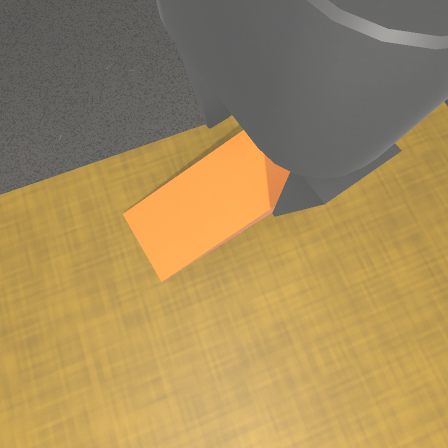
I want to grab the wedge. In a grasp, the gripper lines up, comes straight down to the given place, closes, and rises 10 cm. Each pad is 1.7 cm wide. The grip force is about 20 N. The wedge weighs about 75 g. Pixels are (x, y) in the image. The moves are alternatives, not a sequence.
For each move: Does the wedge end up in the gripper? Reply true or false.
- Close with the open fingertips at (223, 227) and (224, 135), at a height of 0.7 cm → false
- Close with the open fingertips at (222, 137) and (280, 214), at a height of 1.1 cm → true
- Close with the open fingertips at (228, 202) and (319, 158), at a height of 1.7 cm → false
